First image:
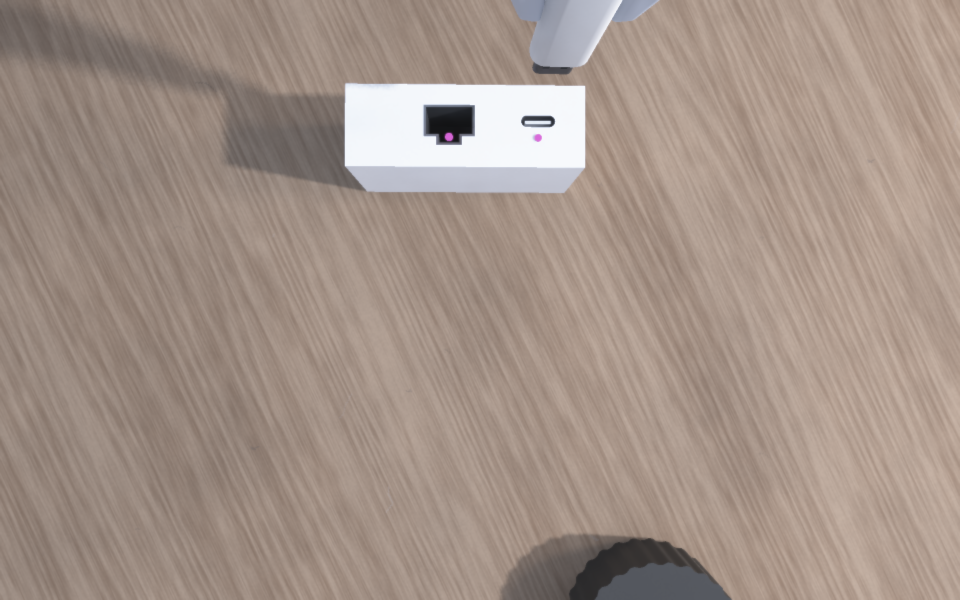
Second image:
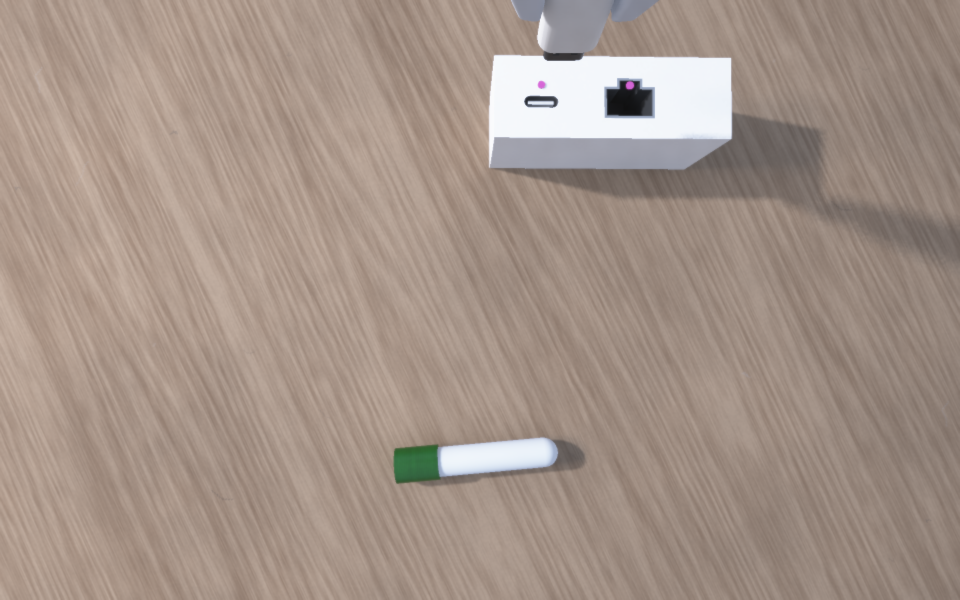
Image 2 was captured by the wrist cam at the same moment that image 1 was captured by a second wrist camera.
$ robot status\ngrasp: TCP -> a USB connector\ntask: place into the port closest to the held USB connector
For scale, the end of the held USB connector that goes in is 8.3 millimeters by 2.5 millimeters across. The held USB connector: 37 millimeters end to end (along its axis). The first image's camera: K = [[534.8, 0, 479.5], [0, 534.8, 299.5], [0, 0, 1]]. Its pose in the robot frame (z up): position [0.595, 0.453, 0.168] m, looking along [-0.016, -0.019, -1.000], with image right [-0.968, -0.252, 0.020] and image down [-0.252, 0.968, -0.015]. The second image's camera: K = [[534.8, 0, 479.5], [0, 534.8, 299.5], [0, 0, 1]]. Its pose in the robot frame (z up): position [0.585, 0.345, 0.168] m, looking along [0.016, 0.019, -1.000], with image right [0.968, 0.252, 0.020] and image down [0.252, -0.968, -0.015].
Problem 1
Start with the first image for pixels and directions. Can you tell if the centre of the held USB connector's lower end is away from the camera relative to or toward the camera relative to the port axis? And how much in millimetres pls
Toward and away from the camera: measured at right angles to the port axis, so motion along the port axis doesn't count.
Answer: Away, 0.9 mm
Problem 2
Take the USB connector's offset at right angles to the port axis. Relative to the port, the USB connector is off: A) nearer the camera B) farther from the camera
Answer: B
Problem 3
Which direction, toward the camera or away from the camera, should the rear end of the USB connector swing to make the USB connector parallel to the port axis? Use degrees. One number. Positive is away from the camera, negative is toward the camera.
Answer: -0.9
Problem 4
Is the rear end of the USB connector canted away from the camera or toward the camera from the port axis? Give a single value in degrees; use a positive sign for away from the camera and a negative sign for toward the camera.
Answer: 0.9
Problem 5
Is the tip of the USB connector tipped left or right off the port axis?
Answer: Left
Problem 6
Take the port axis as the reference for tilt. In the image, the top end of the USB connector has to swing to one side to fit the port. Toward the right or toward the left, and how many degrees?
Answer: Toward the left, 2.5°
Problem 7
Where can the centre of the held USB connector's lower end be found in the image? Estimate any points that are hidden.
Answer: (551, 68)
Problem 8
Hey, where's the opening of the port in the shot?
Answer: (538, 121)
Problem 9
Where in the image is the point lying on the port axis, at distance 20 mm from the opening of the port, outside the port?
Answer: (549, 89)
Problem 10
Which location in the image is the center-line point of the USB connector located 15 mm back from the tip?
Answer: (568, 31)
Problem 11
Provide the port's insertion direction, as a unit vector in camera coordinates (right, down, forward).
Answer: [-0.02, 0.01, 1.00]
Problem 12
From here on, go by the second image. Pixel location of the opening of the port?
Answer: (541, 101)
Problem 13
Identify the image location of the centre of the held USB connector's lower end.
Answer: (563, 55)
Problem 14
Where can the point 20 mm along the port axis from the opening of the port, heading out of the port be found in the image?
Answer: (553, 66)
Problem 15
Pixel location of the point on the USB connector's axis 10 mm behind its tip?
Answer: (569, 30)
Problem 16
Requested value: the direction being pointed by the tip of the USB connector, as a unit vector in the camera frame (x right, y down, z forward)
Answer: [0.03, 0.01, 1.00]
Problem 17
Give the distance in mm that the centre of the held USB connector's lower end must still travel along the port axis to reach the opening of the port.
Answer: 27.9 mm
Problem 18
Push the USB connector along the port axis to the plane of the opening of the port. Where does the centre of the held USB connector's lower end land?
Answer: (544, 106)
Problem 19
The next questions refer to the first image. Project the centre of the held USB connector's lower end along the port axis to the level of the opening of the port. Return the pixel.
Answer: (535, 116)
